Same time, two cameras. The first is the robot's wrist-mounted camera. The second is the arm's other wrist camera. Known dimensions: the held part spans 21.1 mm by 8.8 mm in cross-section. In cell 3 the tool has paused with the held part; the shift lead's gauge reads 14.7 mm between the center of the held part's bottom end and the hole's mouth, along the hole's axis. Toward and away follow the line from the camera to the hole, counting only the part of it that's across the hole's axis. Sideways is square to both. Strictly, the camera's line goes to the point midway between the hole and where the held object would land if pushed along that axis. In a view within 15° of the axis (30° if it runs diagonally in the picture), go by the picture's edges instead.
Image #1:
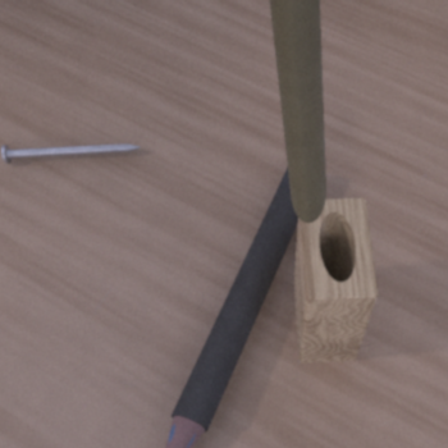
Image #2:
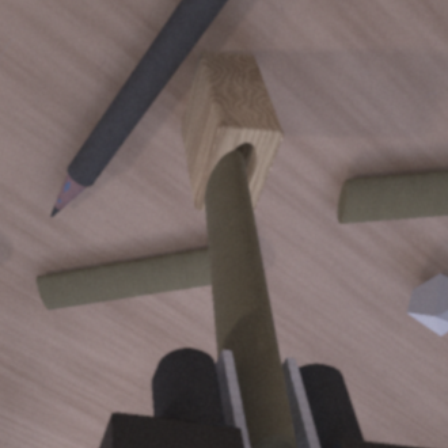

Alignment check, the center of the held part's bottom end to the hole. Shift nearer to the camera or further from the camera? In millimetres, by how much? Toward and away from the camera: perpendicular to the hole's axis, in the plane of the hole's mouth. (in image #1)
5.5 mm nearer

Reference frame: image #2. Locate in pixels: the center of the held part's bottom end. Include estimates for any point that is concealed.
(223, 182)

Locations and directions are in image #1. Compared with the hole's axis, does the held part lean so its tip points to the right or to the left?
right

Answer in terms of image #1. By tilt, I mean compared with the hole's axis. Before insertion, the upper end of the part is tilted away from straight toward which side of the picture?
Left

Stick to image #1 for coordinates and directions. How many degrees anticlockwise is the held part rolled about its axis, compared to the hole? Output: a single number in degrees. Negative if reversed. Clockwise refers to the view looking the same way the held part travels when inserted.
-3

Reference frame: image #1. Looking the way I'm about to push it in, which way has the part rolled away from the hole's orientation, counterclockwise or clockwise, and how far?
Clockwise, 3°.

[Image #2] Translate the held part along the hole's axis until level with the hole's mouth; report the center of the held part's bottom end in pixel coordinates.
(216, 151)

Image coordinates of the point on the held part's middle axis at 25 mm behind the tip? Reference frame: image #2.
(231, 237)

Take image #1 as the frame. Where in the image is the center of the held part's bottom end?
(308, 191)

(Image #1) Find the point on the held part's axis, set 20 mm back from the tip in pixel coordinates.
(304, 130)

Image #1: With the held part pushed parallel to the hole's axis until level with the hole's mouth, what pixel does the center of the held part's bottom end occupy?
(305, 224)

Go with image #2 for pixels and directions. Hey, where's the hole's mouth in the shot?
(237, 173)

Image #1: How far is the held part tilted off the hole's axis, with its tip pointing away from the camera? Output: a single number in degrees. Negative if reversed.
-4

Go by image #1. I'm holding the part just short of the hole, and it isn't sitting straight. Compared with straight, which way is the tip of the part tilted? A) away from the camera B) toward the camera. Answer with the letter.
B

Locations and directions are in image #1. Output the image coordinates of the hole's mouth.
(337, 245)

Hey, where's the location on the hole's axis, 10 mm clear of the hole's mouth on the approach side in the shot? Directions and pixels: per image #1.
(341, 224)

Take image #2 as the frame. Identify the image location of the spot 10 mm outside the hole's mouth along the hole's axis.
(242, 194)
